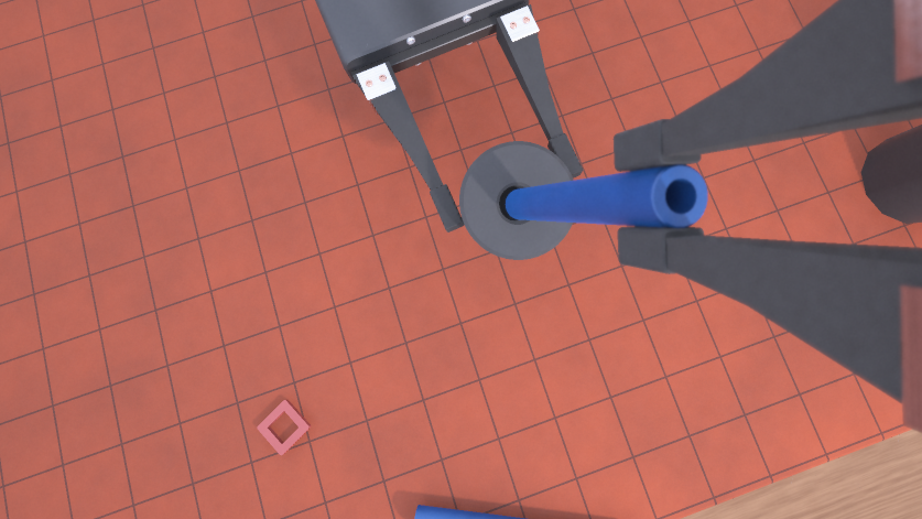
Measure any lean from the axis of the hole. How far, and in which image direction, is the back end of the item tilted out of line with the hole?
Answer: 9° to the right
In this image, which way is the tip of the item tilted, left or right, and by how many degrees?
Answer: Left, 9 degrees
